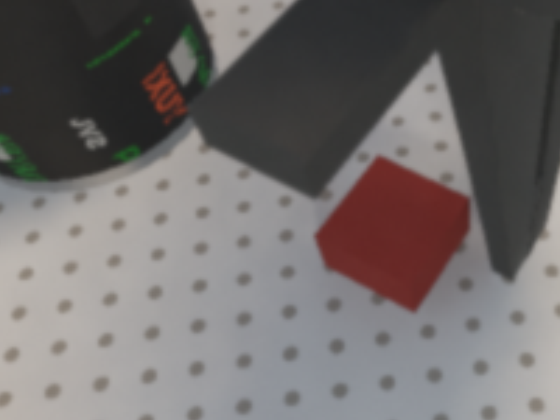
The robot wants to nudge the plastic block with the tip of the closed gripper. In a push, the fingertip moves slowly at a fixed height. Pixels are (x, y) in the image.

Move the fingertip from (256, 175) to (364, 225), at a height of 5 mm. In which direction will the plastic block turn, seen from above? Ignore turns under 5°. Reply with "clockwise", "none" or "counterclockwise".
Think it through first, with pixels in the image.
In the image, it goes mostly right.
The center of mass is at (396, 232). Projected to the push's height, it's at (397, 238).
The push's line passes through the center of mass.
Pushing right, through the center of mass, slides it with almost no turn.
Answer: none
